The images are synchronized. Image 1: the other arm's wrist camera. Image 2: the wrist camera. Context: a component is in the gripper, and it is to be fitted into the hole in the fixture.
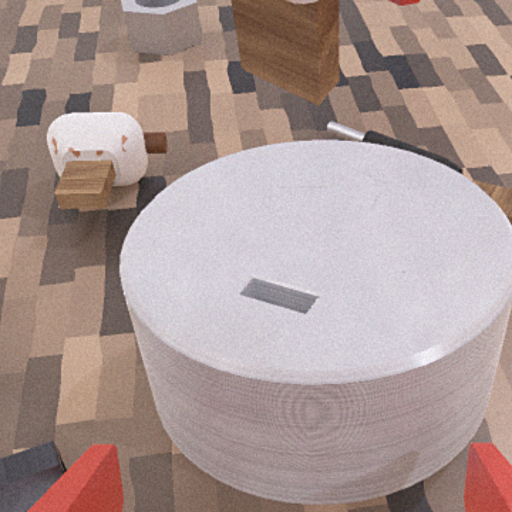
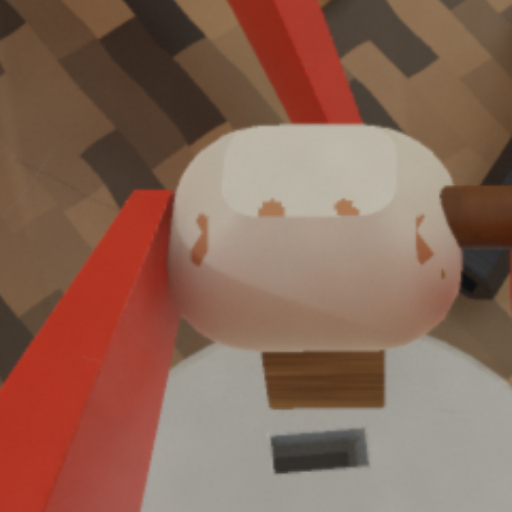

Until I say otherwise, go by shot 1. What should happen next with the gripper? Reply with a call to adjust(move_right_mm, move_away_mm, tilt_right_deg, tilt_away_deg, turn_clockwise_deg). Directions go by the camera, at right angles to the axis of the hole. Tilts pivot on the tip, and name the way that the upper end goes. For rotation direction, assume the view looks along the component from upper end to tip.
adjust(-4.5, 1.4, 2, 20, -8)
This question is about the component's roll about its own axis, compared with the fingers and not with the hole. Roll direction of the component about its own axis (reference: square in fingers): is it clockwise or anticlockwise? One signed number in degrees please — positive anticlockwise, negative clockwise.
0.0
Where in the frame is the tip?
(290,76)
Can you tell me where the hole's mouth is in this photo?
(278,293)
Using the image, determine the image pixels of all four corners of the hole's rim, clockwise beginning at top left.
(253,275), (319,294), (305,312), (238,292)
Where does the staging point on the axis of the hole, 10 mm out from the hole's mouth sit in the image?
(275,252)
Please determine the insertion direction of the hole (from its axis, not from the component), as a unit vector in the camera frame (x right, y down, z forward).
[0.02, 0.65, 0.76]
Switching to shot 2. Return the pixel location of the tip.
(327,390)
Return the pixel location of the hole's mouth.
(320,450)
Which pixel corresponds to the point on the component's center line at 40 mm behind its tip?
(311,190)
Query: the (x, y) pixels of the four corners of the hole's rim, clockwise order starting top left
(270,435), (365,427), (369,465), (274,473)
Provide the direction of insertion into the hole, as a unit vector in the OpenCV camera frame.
[-0.17, 0.40, 0.90]
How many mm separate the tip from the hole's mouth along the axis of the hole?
43.8 mm
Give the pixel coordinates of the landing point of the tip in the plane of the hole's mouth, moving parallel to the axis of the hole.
(292,458)
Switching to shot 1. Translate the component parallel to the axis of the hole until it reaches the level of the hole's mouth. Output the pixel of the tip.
(300,297)
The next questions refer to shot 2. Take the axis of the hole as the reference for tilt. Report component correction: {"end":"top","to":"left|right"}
{"end":"top","to":"right"}
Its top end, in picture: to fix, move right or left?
right
